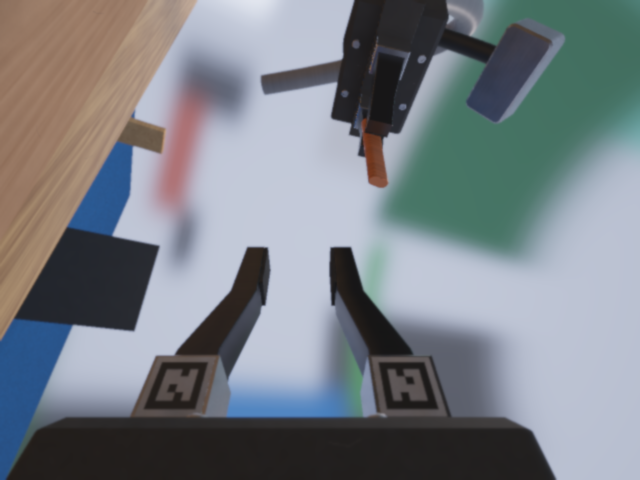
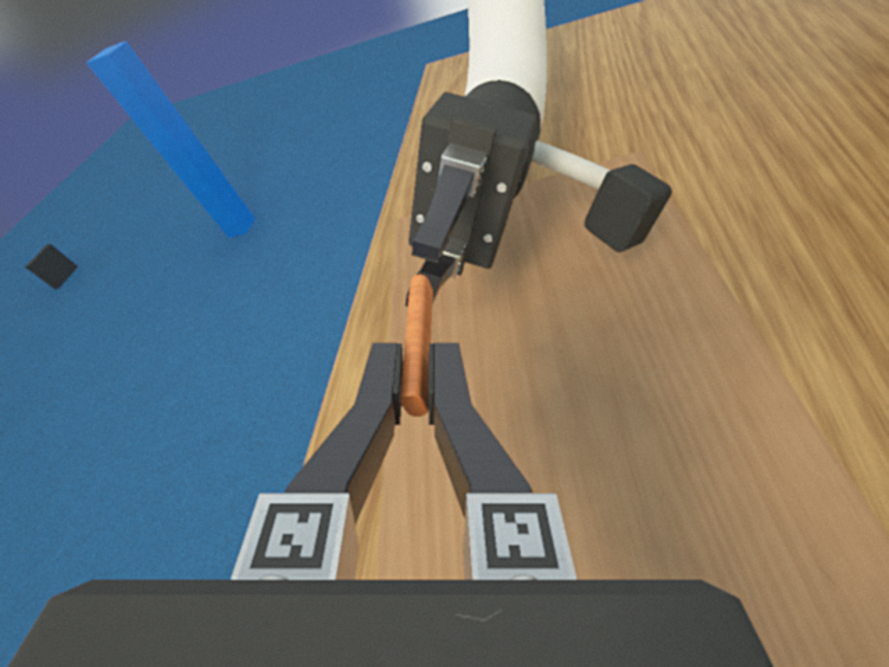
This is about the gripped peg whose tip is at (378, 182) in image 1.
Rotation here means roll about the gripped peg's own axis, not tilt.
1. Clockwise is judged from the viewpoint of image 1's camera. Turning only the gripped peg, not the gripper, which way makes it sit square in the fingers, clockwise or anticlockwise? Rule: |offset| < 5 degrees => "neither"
anticlockwise

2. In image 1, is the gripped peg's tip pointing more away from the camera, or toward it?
toward

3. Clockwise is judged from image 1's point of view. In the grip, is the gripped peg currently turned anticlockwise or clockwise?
clockwise

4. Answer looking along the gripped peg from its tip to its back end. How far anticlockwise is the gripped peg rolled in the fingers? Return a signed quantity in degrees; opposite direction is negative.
-17
